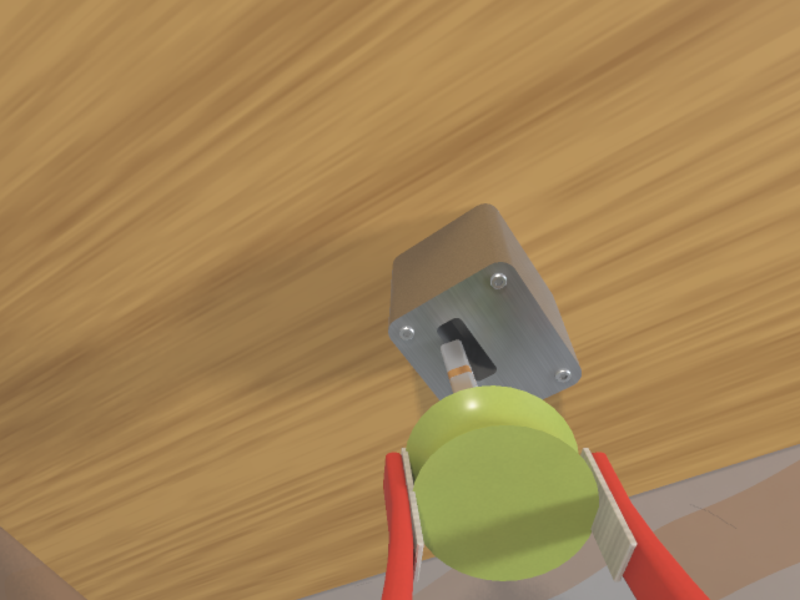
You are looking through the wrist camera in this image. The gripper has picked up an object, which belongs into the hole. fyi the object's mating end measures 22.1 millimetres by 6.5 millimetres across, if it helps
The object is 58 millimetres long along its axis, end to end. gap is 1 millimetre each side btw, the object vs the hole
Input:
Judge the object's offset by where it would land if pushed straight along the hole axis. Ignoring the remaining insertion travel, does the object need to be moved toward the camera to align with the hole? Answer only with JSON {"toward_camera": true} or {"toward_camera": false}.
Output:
{"toward_camera": true}

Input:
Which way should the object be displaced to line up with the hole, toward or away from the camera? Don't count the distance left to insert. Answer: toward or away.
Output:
toward

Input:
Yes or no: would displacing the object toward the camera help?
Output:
Yes

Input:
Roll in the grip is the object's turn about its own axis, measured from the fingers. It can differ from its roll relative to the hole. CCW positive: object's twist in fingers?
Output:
+24.0°

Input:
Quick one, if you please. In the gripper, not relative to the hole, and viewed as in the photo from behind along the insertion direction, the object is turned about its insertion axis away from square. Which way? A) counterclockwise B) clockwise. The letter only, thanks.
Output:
A

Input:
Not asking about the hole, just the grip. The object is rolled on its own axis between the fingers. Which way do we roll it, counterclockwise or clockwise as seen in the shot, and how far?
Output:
Clockwise, 24.0°

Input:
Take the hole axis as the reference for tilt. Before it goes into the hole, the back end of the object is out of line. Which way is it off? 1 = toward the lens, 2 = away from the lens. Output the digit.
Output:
2

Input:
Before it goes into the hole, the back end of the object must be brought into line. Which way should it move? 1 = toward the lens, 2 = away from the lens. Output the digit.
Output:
1

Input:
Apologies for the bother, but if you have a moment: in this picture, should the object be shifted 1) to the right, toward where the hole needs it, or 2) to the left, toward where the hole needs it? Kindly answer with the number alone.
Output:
1

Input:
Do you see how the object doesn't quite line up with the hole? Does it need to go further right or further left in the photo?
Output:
It needs to go further right.

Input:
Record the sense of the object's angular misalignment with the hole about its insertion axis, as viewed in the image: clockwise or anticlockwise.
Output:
clockwise

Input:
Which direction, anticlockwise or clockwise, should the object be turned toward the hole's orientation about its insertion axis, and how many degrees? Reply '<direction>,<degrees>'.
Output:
anticlockwise,14.4

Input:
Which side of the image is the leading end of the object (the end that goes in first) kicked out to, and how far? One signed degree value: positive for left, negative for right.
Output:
6.9°
